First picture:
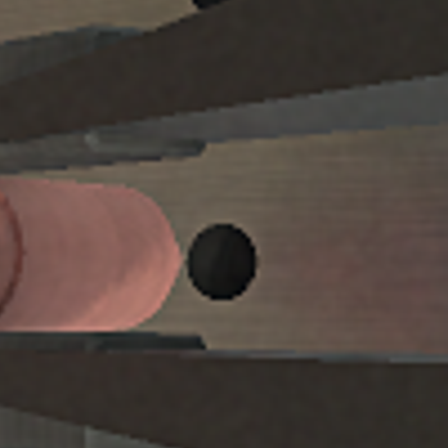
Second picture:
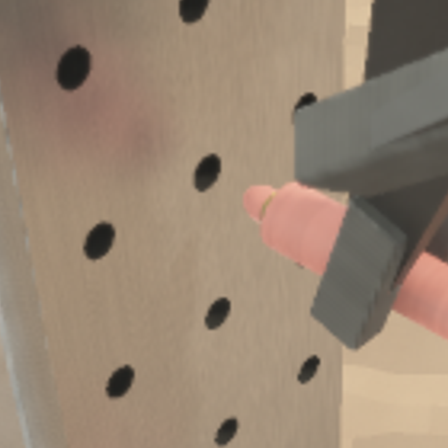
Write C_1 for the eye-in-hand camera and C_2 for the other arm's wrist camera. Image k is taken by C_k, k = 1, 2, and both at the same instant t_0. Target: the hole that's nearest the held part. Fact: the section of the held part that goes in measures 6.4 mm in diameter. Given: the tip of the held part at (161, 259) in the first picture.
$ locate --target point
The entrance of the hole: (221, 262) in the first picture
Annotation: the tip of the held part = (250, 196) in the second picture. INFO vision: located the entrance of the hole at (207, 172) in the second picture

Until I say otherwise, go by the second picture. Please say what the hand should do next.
It's lined up and straight, so guide it straight in.
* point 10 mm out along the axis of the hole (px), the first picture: (168, 260)
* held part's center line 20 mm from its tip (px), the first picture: (38, 256)
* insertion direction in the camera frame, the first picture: [0.63, 0.00, 0.77]
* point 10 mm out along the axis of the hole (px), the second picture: (246, 194)
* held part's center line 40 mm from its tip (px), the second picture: (426, 290)
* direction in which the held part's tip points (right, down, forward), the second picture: [-0.73, -0.49, 0.47]
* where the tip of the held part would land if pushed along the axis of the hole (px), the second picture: (207, 173)
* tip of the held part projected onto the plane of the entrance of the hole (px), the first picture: (219, 262)
